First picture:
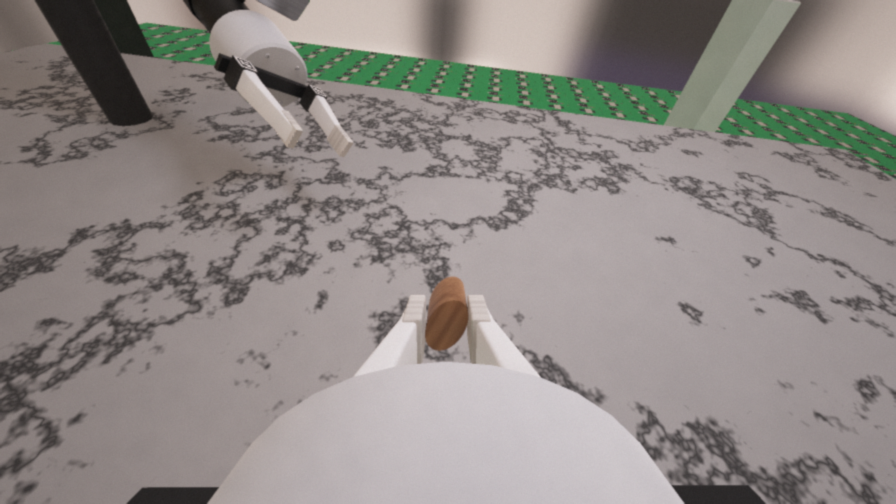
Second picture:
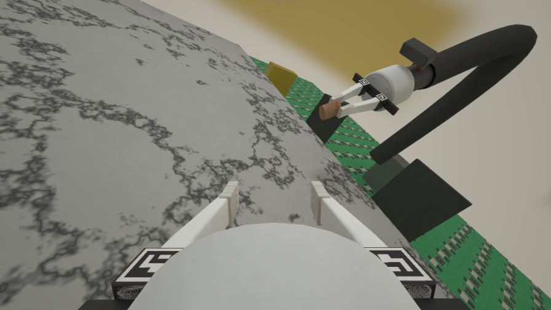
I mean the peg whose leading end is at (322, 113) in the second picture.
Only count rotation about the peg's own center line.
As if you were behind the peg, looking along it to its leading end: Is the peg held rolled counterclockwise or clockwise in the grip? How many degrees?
28.4° clockwise

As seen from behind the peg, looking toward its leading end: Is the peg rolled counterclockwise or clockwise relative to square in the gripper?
clockwise

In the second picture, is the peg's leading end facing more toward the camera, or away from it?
toward

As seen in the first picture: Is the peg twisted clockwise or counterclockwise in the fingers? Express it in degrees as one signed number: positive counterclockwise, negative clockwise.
-28.4

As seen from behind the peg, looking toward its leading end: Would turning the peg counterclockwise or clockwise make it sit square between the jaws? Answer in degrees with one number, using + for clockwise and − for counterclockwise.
-28.4
